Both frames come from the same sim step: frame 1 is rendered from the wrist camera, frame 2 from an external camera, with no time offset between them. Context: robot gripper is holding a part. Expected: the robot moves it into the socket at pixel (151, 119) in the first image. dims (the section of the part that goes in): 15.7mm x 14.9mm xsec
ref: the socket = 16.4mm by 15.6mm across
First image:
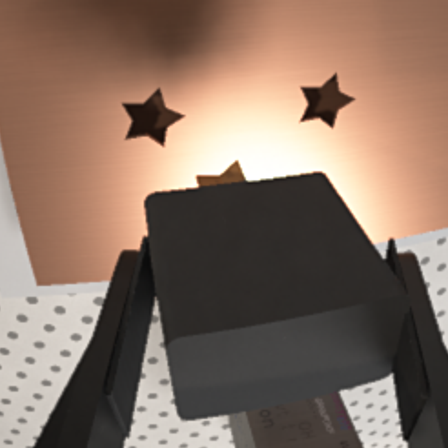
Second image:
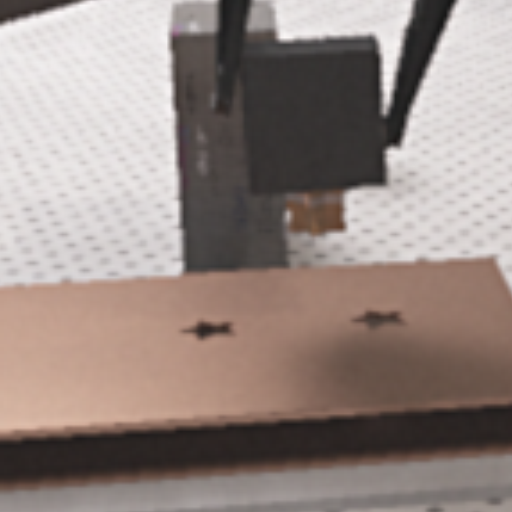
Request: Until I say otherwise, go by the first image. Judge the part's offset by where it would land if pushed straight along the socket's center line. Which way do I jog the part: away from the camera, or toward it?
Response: toward
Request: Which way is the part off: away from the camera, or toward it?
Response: away
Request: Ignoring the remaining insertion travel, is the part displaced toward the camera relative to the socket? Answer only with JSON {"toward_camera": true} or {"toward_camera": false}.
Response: {"toward_camera": false}
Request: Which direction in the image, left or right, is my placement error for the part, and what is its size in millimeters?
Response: Right, 12.9 mm
